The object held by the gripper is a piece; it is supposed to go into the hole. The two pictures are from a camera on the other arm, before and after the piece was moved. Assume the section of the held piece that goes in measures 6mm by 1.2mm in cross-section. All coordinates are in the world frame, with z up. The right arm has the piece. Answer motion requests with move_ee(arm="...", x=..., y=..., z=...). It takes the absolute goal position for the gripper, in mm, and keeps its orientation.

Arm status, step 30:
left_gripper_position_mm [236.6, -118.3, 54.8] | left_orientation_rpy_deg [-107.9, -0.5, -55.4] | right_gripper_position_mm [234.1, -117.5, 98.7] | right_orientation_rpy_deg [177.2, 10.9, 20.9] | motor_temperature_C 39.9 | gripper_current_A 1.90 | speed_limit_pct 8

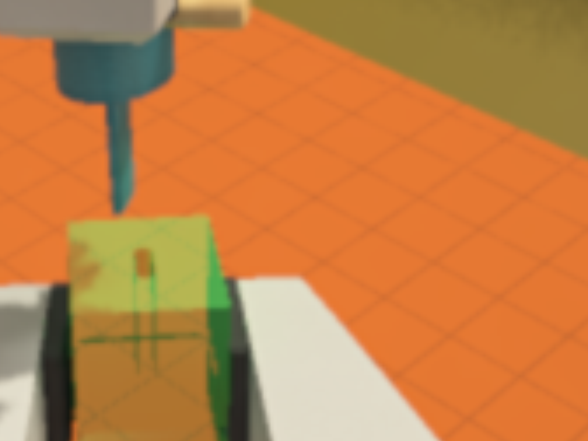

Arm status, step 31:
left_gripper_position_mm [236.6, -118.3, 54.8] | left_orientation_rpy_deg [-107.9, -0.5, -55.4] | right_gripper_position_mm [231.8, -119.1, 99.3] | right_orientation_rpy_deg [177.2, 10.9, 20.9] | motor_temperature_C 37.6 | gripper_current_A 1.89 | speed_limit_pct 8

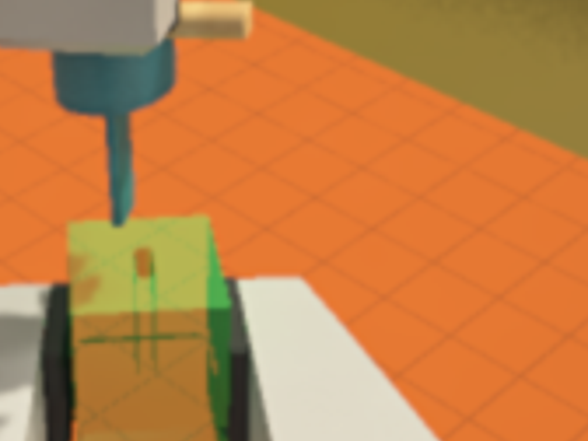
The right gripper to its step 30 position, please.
move_ee(arm="right", x=234.1, y=-117.5, z=98.7)
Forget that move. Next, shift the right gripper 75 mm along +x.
move_ee(arm="right", x=306.8, y=-119.1, z=99.3)
